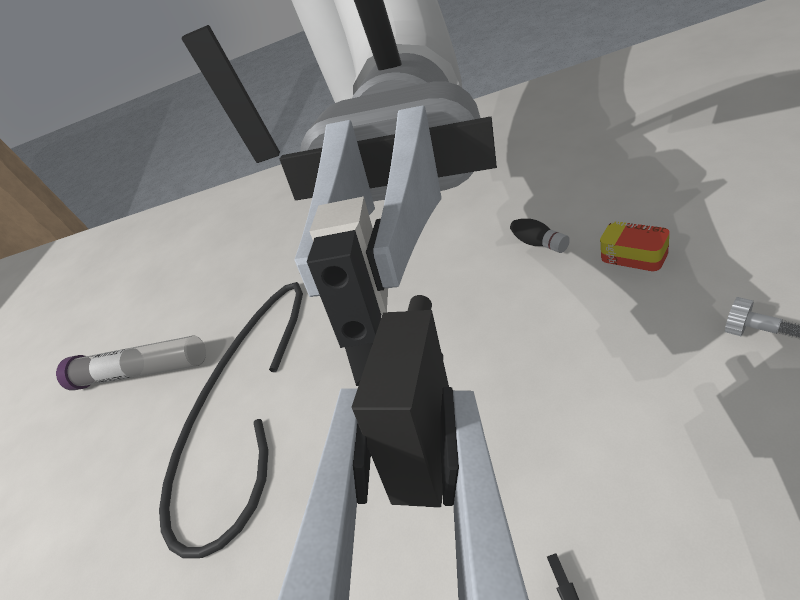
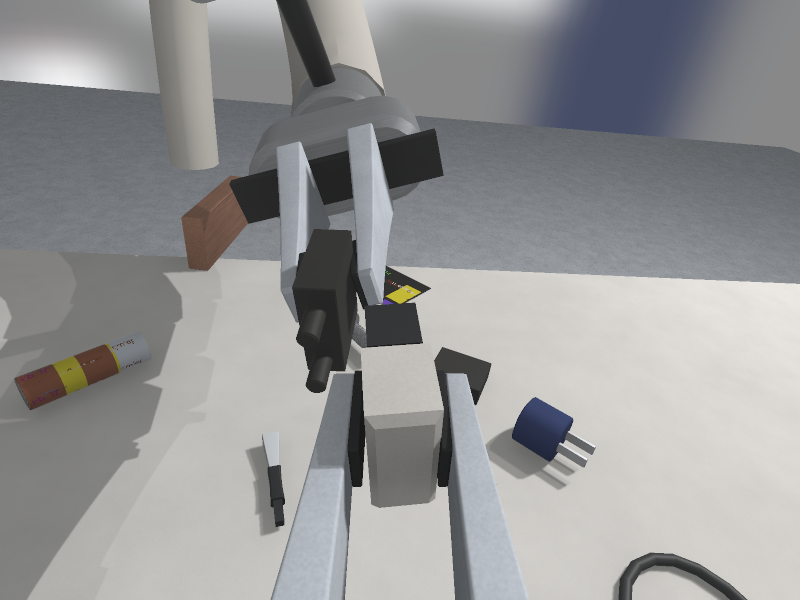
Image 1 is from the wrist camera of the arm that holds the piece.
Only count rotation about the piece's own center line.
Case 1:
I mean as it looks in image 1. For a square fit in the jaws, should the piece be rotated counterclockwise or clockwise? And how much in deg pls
13 degrees clockwise
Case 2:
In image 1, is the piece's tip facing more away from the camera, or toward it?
away
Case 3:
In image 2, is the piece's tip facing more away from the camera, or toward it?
toward
